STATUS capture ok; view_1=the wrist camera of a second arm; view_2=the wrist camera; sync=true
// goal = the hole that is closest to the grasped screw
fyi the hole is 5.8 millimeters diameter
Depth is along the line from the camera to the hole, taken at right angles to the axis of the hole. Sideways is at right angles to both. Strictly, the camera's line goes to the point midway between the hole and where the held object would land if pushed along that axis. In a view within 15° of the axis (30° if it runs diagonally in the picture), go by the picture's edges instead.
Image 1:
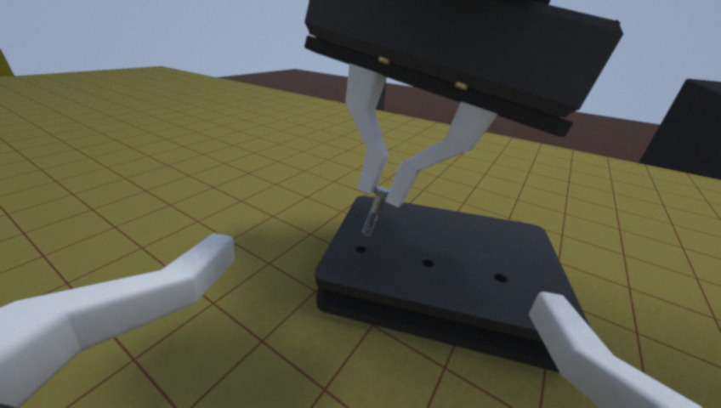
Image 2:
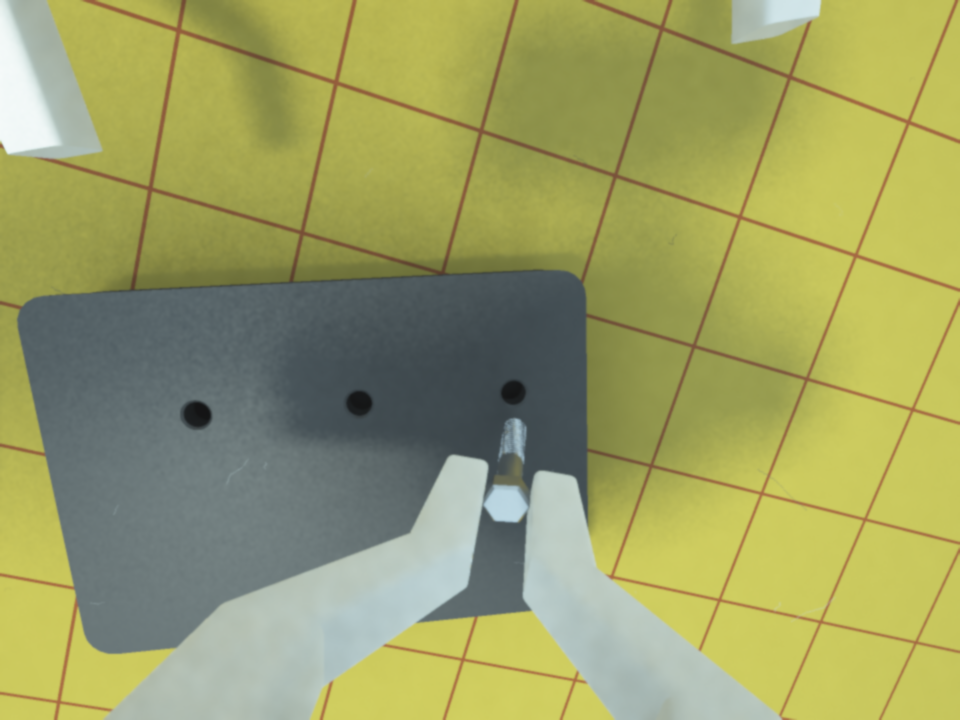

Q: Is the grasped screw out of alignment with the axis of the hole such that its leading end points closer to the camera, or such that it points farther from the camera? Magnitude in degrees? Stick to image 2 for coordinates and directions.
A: Closer, 5°
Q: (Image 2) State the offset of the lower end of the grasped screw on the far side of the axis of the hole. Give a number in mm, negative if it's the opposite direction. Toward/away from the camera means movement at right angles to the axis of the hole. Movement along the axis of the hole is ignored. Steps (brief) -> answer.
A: Image 2: leading end at [514, 427], hole at [513, 393]
Image 1: leading end at [366, 233], hole at [361, 248]
Let g be the gap along the axis, d the offset away from image 2's camera, and s the offset to the right in image 2
s ≈ -3.8 mm
In image 2 it looks 6.4 mm out along the axis: 0.29 g + 0.96 d + 0.05 s = 6.4
In image 1 it looks 8.3 mm out along the axis: 0.77 g + 0.61 d - 0.17 s = 8.3
Solving: g = 5.9 mm, d = 5.1 mm
Final answer: 5.1
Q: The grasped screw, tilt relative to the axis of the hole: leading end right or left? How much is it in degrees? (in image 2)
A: Right, 17°
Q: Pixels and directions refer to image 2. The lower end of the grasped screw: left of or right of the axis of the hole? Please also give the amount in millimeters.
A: Left, 3.8 mm
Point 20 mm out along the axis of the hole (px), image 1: [363, 217]
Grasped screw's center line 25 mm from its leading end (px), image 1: [382, 192]
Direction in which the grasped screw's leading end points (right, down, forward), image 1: [-0.31, 0.88, 0.36]
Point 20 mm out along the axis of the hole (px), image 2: [530, 418]
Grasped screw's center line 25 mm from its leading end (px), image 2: [506, 499]
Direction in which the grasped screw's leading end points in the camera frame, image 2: [0.13, -0.40, 0.91]
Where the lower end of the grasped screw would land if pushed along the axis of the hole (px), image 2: [510, 419]
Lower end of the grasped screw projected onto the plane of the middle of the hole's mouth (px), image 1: [365, 242]
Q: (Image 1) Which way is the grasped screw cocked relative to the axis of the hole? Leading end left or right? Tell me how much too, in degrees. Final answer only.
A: Left, 15°
